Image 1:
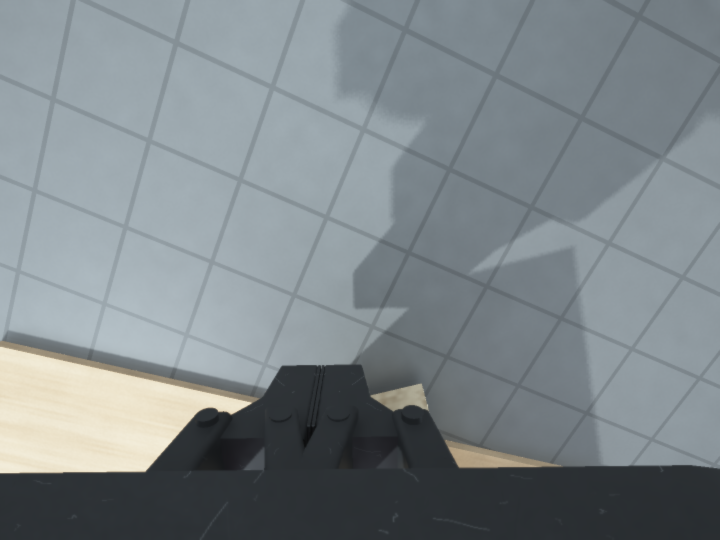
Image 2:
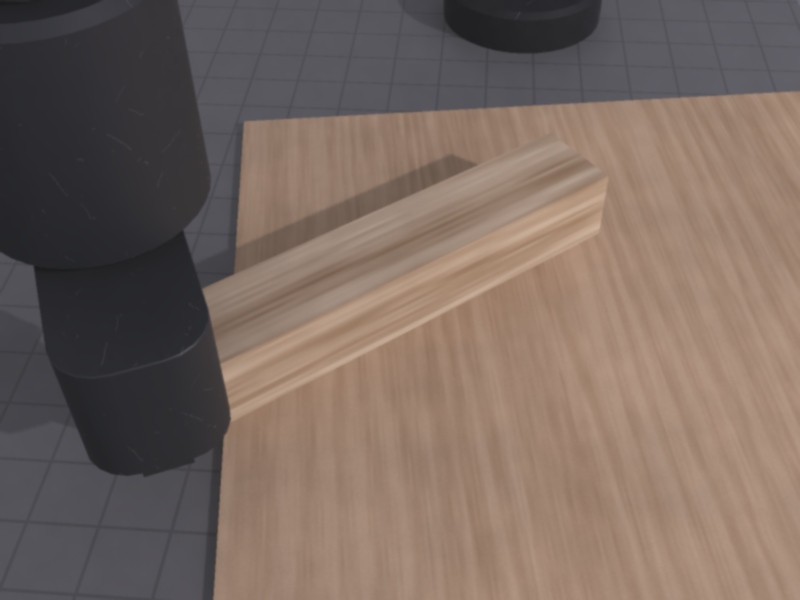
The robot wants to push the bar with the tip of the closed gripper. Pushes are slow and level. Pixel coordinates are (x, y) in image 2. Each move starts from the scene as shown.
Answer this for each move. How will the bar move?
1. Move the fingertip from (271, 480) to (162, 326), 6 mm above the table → It slides, and turns clockwise by about 35° (seen from above).
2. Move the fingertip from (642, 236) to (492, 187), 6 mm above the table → It slides, and turns counterclockwise by about 25° (seen from above).
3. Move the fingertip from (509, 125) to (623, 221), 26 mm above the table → It slides, and turns clockwise by about 30° (seen from above).
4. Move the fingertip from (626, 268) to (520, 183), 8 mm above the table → It slides, and turns counterclockwise by about 30° (seen from above).
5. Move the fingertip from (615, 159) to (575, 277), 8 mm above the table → It slides, and turns clockwise by about 20° (seen from above).
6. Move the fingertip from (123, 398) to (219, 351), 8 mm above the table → It slides along with almost no turn.
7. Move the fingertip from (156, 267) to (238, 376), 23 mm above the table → It slides, and turns counterclockwise by about 25° (seen from above).
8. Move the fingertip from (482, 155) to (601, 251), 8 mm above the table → It slides, and turns clockwise by about 35° (seen from above).
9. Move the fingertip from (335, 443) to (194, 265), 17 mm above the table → It slides, and turns clockwise by about 40° (seen from above).
